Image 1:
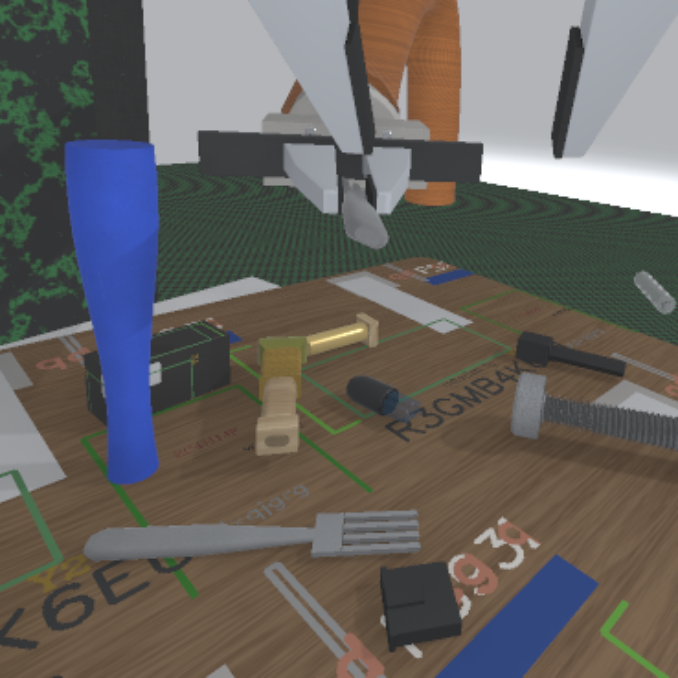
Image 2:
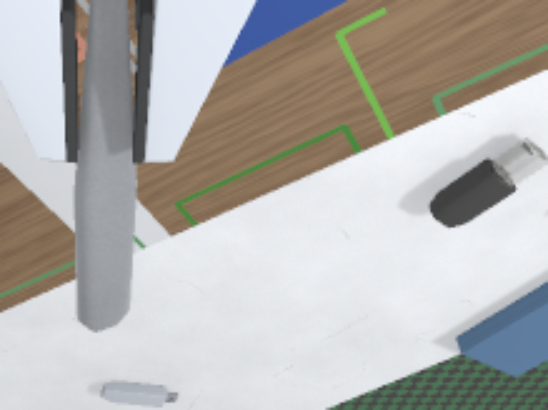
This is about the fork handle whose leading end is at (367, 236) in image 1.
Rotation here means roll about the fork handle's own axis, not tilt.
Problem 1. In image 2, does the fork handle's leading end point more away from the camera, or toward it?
away
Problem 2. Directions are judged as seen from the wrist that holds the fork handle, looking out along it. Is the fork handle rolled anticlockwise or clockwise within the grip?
anticlockwise
